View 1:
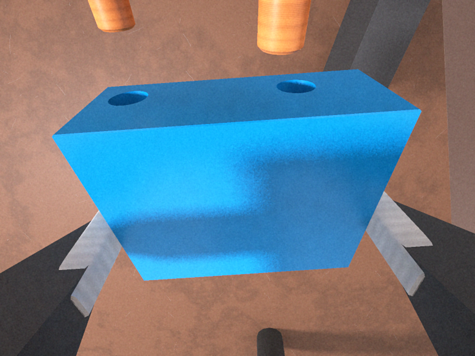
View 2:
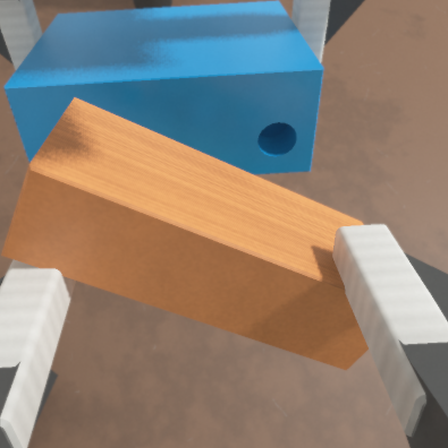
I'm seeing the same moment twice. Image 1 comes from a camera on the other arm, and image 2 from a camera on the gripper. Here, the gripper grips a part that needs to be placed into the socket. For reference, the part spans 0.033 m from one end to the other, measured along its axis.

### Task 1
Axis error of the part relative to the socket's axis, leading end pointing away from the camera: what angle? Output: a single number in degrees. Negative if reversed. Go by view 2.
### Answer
5

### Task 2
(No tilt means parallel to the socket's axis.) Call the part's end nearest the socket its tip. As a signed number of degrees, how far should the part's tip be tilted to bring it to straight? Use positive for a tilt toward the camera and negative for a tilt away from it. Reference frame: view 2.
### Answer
+5°

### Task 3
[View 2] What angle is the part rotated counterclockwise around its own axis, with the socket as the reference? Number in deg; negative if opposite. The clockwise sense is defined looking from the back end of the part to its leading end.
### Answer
-29

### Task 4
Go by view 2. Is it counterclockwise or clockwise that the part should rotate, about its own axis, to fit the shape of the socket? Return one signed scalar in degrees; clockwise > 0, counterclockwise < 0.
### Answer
-29

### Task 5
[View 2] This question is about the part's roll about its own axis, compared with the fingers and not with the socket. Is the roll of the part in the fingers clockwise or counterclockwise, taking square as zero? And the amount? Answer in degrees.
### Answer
29° clockwise

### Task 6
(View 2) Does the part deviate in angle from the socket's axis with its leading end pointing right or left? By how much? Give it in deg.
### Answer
2° right

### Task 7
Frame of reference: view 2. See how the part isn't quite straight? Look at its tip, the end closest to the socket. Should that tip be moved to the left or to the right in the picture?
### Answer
Left
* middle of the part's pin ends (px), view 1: [188, 37]
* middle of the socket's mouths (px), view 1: [211, 92]
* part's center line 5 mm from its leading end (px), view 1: [183, 6]
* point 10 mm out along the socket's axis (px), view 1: [205, 42]
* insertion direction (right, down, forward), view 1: [0.06, 0.77, 0.64]
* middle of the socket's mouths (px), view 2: [192, 144]
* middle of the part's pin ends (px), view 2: [209, 173]
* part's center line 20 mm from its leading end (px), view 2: [212, 232]
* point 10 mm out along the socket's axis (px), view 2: [193, 169]
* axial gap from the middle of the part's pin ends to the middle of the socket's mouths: 11 mm
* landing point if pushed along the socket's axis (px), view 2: [207, 146]
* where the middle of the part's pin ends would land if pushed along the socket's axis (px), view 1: [197, 92]
